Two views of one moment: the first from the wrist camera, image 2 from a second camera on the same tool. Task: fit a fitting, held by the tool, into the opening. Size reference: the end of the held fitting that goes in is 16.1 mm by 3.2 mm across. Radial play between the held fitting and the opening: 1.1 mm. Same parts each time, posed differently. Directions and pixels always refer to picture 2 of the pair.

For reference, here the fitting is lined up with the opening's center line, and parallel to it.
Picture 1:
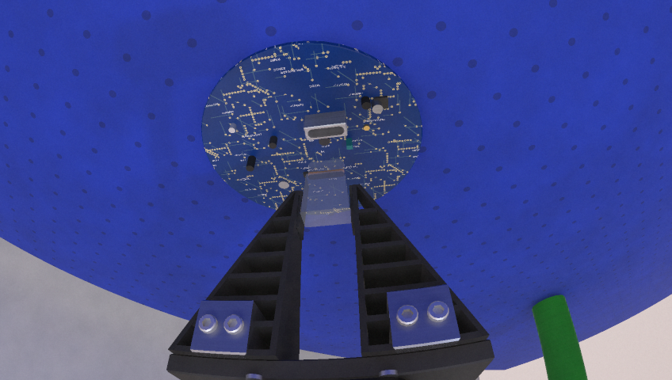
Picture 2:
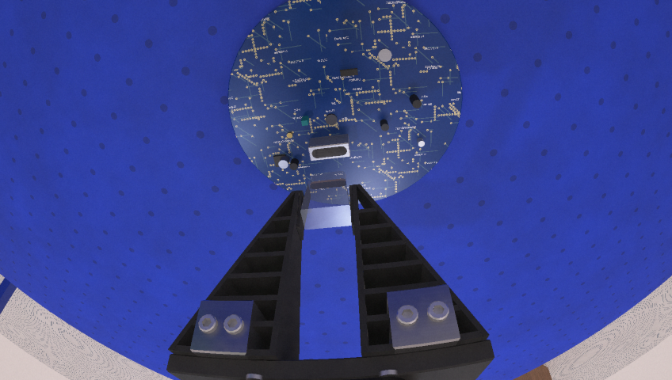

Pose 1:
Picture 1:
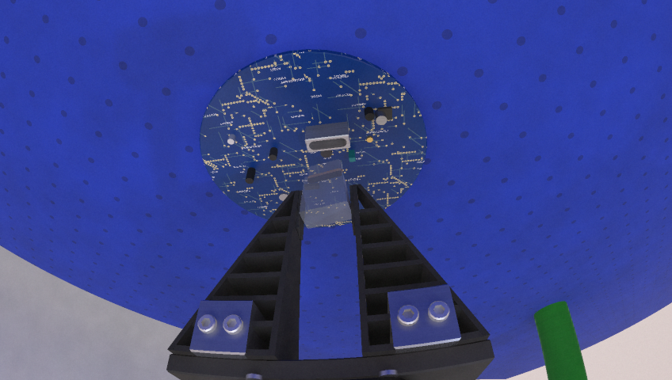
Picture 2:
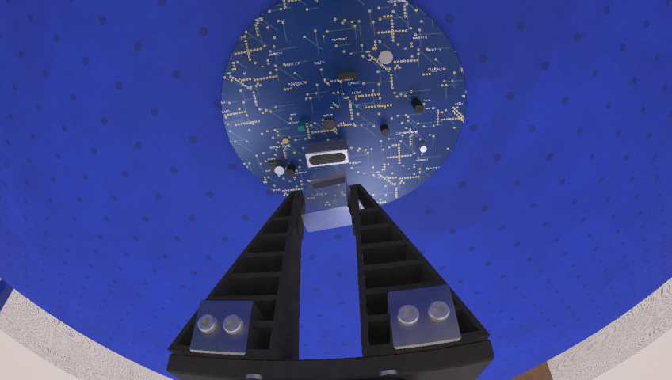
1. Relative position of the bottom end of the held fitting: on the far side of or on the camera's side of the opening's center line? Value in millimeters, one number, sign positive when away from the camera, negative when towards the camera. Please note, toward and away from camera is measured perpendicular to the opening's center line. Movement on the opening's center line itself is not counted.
-1.2
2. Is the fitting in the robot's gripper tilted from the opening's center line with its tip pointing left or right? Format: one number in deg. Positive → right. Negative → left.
1

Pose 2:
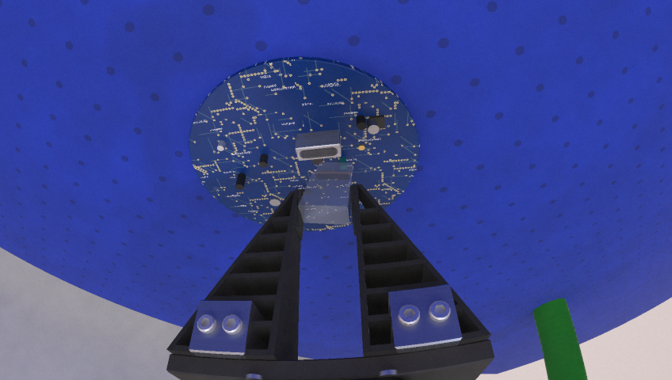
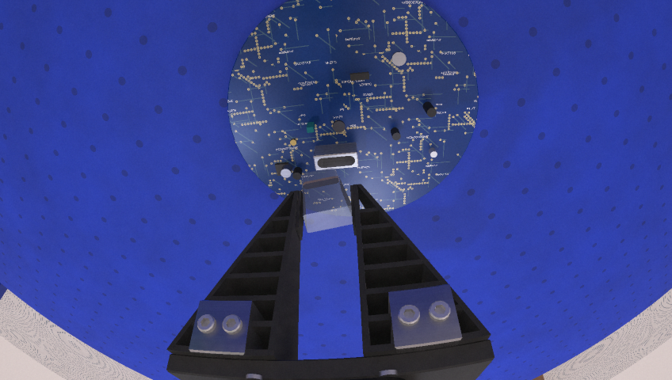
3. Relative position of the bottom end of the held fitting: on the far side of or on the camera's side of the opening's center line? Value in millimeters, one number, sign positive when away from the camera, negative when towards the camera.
1.1
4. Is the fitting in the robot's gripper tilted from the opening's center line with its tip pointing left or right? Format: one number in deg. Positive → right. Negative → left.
-11
